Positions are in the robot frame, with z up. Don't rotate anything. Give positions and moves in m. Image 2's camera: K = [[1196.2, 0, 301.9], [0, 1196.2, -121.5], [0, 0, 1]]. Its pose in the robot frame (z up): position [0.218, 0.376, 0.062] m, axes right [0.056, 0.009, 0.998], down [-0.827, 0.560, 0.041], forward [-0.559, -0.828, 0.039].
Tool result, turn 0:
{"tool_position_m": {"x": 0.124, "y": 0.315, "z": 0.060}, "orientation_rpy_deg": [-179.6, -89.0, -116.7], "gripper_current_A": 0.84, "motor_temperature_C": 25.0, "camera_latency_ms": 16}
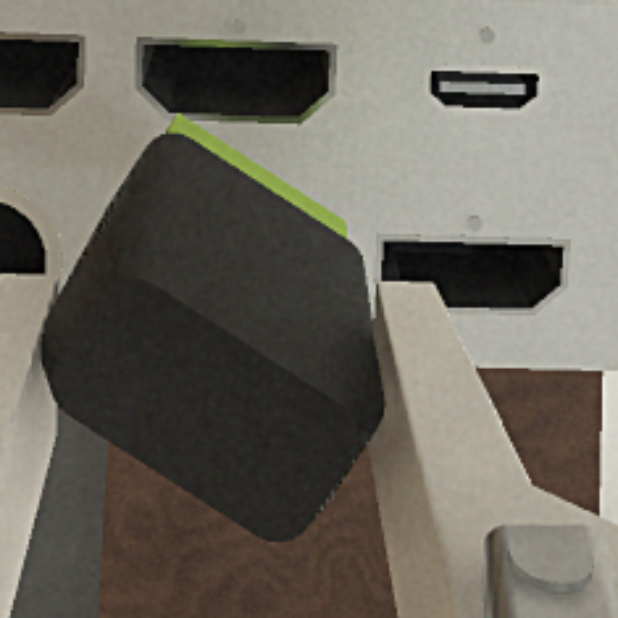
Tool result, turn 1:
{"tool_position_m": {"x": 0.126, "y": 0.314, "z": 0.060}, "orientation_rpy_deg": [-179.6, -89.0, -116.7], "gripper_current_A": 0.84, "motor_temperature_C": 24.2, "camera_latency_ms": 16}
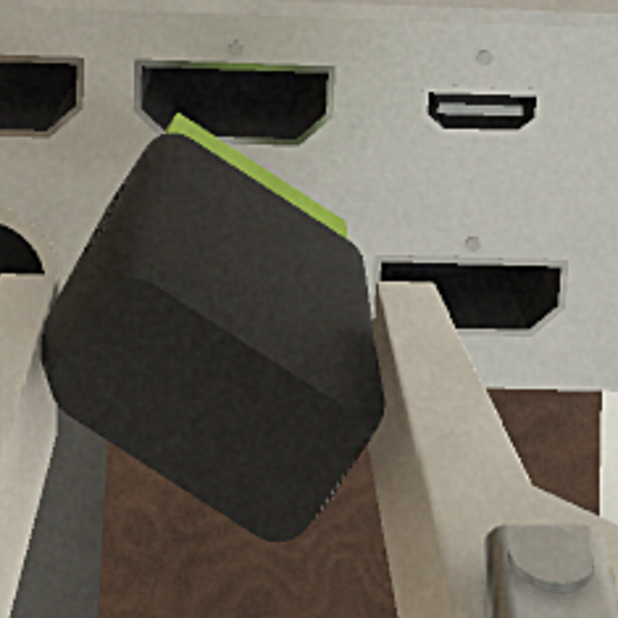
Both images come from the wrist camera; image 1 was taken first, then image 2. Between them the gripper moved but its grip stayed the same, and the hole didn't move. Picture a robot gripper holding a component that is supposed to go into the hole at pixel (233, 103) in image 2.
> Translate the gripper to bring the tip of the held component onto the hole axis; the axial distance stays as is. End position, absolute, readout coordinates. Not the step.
{"x": 0.131, "y": 0.311, "z": 0.058}

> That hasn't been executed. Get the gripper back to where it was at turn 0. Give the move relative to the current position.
{"x": -0.002, "y": 0.001, "z": 0.000}
